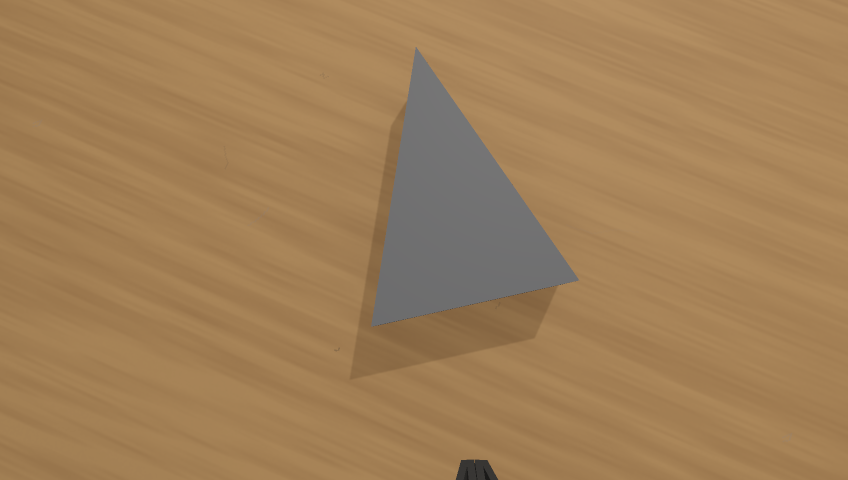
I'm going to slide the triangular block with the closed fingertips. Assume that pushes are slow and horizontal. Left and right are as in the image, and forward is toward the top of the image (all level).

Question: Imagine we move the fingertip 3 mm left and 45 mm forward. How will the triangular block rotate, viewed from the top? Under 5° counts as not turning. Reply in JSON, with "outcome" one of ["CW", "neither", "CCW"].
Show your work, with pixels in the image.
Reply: The push goes from [474, 469] to [457, 276].
In the image, it goes mostly up.
The center of mass is at [452, 221].
The push's line passes through the center of mass.
Pushing up, through the center of mass, slides it with almost no turn.
Answer: {"outcome": "neither"}

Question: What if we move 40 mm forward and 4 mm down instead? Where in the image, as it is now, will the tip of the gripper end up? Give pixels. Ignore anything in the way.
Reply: [470, 297]

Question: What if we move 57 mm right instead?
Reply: [718, 470]

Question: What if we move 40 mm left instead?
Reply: [303, 469]
